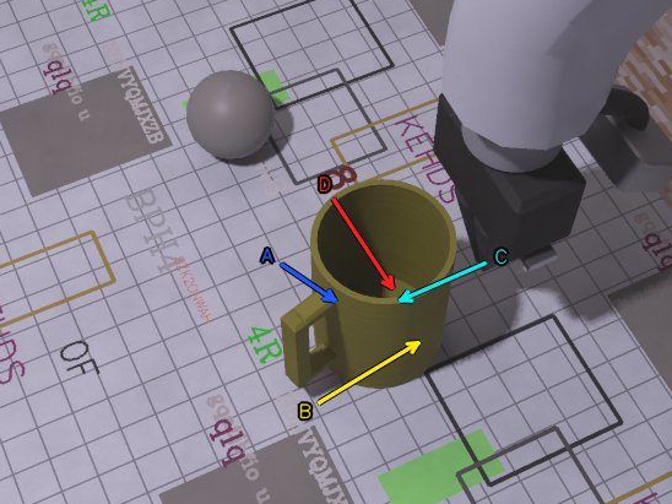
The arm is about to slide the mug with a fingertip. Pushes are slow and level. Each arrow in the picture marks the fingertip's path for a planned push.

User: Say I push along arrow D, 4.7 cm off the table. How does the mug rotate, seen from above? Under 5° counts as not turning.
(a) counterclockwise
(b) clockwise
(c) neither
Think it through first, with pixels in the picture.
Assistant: The push goes from (333, 199) to (392, 287).
In the picture, it goes mostly down.
The center of mass is at (372, 300).
The push's line passes right of the center of mass.
Pushing down, right of the center of mass, turns it clockwise.
Answer: b
